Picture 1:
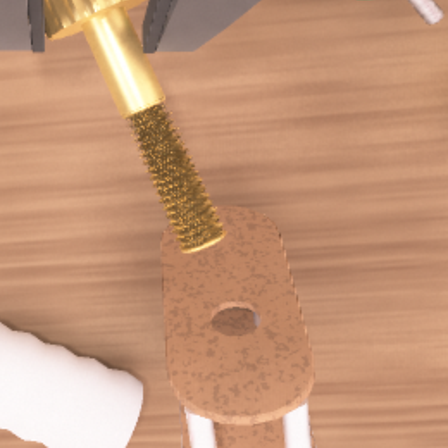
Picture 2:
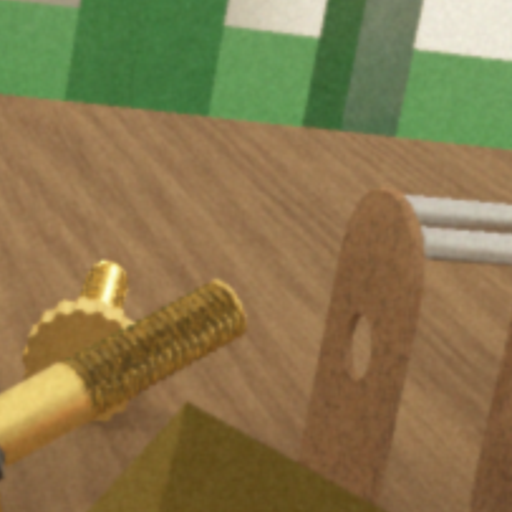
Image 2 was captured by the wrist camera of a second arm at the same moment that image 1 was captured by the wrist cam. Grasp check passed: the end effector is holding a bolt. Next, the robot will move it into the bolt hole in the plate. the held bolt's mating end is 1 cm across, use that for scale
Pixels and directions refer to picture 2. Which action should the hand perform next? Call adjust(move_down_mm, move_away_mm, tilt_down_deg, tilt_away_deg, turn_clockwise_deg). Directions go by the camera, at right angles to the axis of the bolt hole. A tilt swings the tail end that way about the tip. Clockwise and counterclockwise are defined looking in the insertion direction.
adjust(4.7, 6.4, -29, 9, 0)
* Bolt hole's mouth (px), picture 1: [235, 318]
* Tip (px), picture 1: [204, 243]
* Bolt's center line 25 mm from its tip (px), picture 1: [151, 126]
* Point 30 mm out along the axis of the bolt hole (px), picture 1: [221, 199]
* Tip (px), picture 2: [228, 307]
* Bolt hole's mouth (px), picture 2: [357, 346]
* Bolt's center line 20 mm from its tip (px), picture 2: [123, 364]
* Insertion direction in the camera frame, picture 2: [0.97, 0.09, 0.24]
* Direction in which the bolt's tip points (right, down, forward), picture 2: [0.83, -0.40, 0.37]
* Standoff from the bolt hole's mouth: 24.8 mm
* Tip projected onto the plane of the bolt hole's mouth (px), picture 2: [375, 318]
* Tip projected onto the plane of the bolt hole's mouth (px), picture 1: [217, 342]
